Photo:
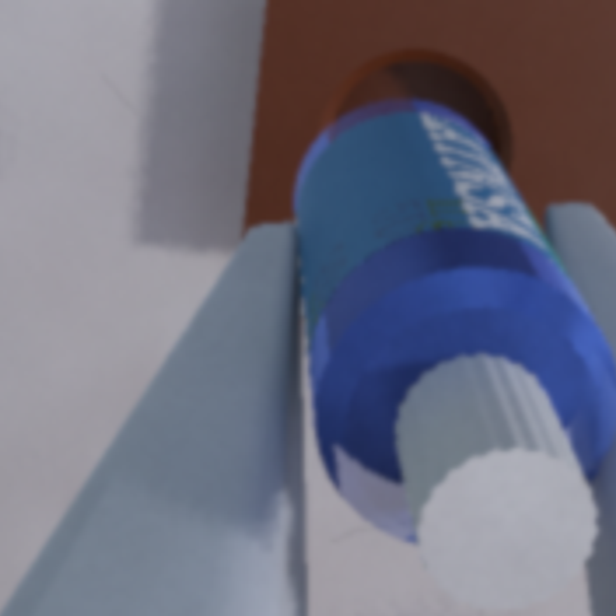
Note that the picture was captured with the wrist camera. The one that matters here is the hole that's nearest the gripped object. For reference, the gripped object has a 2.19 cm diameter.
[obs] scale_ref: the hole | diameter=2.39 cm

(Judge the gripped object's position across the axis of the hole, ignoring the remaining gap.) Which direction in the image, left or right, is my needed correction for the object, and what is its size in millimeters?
Right, 2 mm
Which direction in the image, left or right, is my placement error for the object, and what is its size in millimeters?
Left, 2 mm
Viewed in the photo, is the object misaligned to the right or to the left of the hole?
Left
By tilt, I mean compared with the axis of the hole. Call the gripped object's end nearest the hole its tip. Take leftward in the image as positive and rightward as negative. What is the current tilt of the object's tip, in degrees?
7°
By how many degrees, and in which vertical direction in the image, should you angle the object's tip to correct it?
11° down
